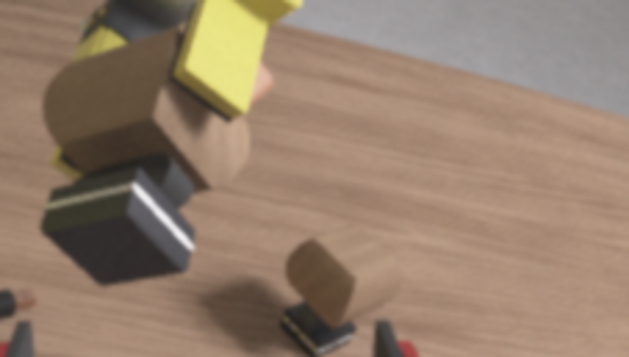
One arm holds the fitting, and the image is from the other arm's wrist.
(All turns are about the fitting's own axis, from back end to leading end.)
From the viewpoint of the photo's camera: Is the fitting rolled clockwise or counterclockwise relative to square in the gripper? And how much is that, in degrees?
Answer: 19.3° clockwise
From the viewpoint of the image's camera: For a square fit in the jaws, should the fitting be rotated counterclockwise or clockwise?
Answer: Counterclockwise
